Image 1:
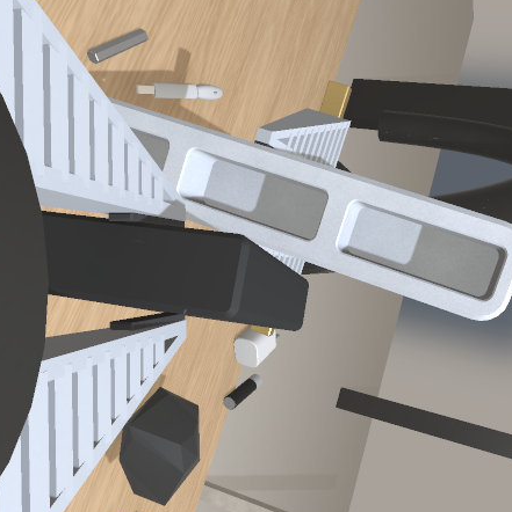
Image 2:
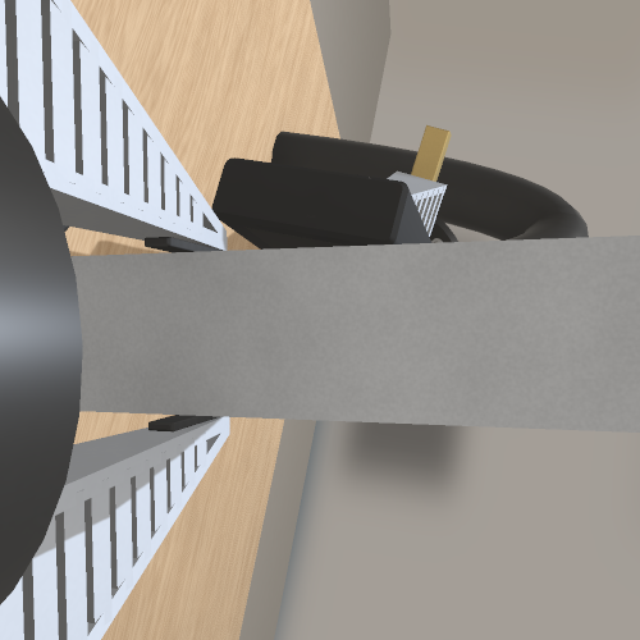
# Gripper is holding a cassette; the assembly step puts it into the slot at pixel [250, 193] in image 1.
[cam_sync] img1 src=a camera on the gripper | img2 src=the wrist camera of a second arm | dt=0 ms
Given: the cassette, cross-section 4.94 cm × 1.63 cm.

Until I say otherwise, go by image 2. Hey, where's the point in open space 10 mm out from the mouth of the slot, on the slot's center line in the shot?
x=273, y=330

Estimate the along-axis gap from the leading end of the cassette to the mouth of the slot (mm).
10.8 mm

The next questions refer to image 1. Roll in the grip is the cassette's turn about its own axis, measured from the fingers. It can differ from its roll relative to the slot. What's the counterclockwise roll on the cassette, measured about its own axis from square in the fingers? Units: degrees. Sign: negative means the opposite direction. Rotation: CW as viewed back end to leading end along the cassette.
-7

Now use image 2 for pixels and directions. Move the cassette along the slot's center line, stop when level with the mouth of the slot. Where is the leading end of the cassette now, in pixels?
x=284, y=186

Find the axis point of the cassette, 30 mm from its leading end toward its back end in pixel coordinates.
x=343, y=241

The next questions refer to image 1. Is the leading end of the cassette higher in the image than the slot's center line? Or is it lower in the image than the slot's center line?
lower

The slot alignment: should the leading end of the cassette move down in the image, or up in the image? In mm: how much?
up, 32.8 mm

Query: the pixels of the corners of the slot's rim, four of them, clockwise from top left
x=190, y=146, x=329, y=191, x=312, y=242, x=175, y=195

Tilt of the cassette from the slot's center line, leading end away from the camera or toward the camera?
away

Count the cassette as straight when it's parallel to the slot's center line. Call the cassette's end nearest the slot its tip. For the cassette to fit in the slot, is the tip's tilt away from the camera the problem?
Yes

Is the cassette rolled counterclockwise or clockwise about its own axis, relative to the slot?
counterclockwise

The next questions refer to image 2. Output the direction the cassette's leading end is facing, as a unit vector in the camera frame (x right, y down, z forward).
[-0.21, -0.16, -0.96]

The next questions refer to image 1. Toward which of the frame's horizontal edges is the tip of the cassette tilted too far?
Toward the bottom edge

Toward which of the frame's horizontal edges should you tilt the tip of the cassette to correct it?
Toward the top edge

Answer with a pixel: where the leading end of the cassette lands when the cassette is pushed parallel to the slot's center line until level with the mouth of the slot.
x=243, y=292

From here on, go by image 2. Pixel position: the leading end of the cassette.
x=303, y=198

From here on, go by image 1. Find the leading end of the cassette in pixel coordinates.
x=228, y=294

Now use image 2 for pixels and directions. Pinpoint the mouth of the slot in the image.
x=253, y=330

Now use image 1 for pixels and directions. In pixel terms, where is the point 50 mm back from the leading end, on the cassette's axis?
x=134, y=265
